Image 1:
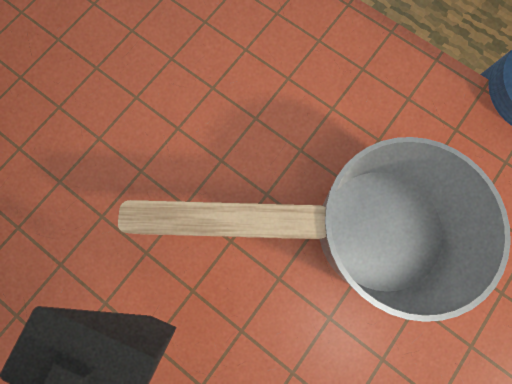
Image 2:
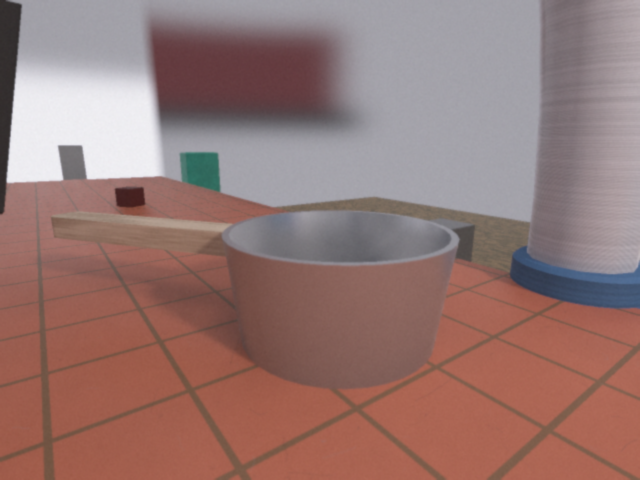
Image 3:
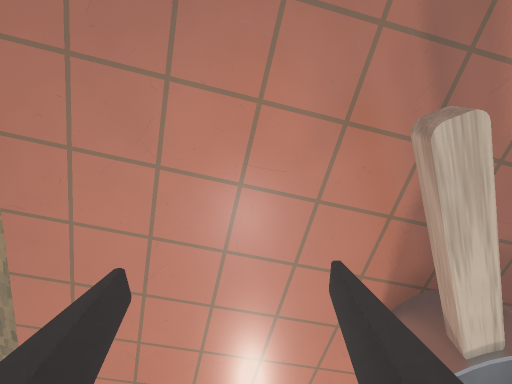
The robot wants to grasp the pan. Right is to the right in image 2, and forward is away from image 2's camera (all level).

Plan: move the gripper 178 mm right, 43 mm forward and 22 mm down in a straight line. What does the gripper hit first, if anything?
The pan
